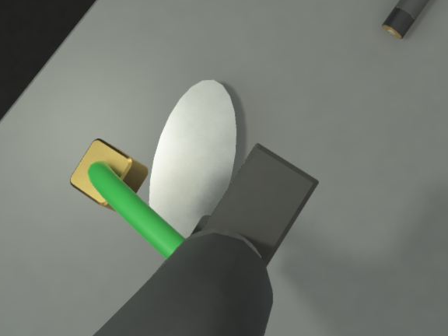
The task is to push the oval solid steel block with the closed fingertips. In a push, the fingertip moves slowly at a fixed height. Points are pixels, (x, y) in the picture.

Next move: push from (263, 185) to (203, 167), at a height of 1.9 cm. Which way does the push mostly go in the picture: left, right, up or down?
left

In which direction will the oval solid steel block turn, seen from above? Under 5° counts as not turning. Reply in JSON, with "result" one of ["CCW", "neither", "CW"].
{"result": "neither"}
